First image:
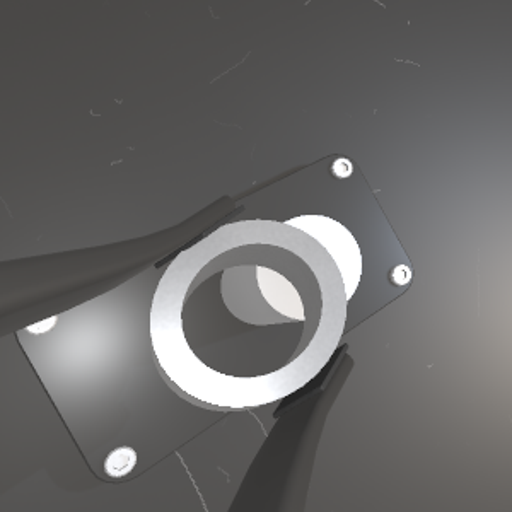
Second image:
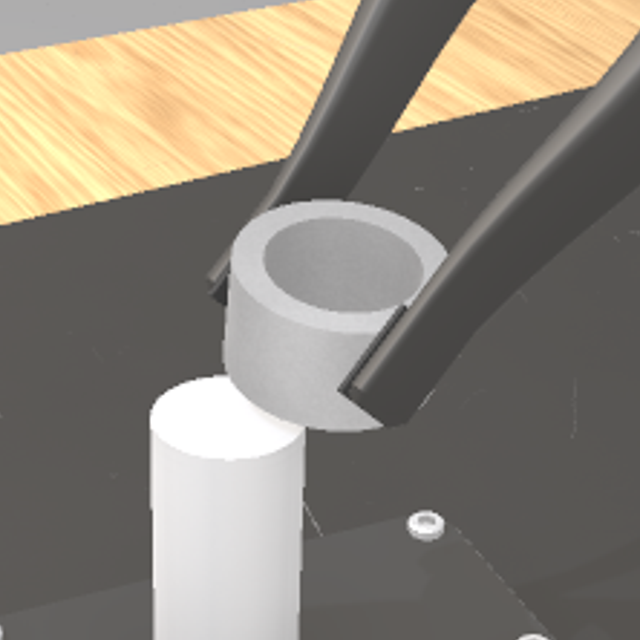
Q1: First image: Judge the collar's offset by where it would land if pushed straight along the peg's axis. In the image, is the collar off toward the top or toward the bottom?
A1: Bottom
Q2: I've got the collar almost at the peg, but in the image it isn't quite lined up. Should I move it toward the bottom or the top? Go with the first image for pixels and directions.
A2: top
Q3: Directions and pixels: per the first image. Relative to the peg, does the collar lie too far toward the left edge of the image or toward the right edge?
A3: It lies too far toward the left edge.
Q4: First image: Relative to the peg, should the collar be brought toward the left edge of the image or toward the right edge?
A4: It should be brought toward the right edge.
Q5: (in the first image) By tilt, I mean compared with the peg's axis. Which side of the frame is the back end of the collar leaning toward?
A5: Left
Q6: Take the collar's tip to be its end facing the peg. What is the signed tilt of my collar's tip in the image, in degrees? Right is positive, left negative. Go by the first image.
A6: 5°
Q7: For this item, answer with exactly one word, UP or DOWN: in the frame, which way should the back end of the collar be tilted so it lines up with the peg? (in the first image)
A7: DOWN
